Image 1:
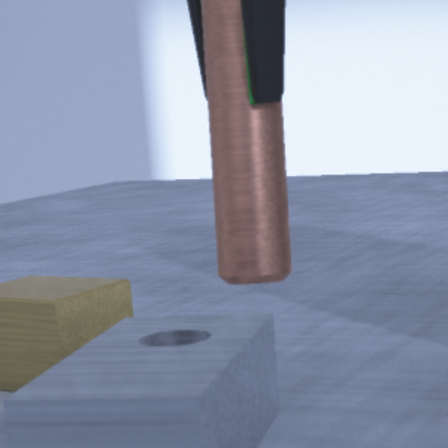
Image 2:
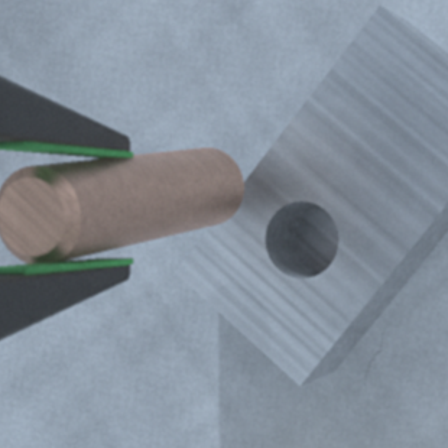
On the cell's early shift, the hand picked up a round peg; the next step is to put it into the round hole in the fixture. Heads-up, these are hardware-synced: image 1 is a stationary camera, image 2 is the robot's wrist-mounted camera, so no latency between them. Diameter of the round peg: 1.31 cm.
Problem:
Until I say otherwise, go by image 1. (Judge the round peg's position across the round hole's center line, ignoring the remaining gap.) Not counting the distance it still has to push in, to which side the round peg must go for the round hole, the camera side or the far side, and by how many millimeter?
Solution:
To the far side, 3.0 mm.
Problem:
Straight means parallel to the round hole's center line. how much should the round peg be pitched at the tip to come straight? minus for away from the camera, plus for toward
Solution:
-6°
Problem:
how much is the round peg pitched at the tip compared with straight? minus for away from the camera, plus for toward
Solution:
+6°
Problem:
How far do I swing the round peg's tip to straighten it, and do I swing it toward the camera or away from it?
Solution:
6°, away from the camera
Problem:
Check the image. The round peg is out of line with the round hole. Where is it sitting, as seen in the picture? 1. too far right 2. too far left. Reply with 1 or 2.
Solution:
1
